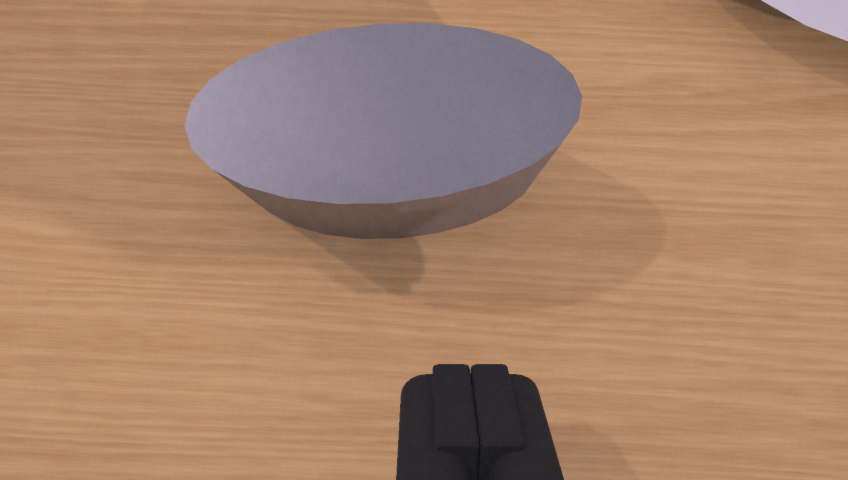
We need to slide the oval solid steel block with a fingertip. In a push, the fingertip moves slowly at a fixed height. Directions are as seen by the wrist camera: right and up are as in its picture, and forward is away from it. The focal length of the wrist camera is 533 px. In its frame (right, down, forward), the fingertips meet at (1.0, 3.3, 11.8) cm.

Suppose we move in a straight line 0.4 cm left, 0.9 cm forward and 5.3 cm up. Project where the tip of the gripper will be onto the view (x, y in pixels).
(449, 154)

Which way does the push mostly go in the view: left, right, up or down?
up

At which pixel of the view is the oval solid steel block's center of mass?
(390, 145)

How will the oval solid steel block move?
It slides, and turns counterclockwise by about 20° (seen from above).

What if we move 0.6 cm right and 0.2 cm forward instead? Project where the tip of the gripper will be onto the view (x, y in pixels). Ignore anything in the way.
(492, 387)

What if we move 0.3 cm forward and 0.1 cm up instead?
(467, 382)

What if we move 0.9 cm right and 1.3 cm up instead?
(508, 331)
